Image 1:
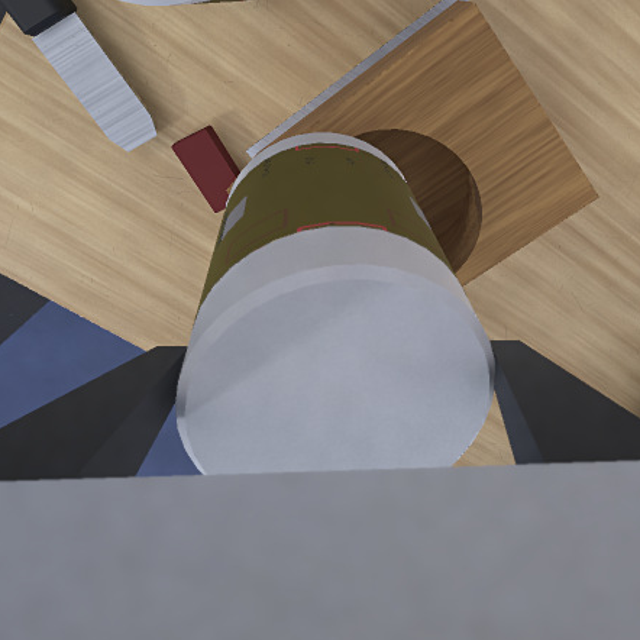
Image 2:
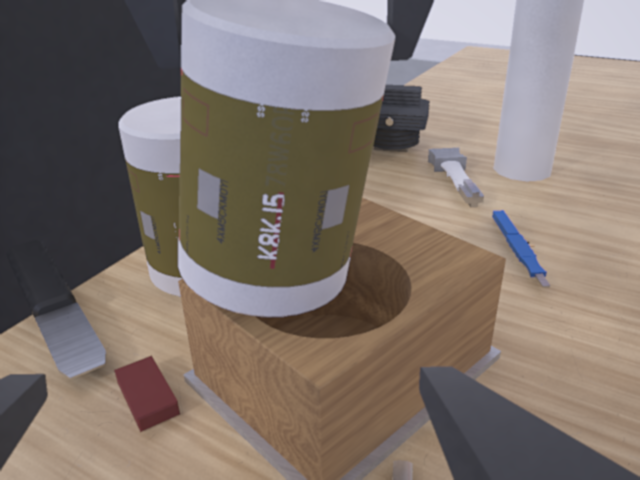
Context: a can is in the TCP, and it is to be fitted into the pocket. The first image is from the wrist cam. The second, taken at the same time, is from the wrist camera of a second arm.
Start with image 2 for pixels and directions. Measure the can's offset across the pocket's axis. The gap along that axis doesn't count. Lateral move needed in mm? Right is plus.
24.3 mm

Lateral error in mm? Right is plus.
-24.3 mm

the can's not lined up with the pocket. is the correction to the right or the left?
to the right

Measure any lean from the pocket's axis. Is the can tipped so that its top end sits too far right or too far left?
right

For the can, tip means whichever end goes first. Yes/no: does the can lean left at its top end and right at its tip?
no

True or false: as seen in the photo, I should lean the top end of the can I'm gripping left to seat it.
True

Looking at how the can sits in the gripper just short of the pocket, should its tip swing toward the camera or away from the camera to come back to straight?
Its tip should swing 1.8° toward the camera.

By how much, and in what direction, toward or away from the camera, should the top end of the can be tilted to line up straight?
1.8° away from the camera

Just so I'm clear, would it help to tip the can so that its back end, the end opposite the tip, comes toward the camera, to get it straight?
No
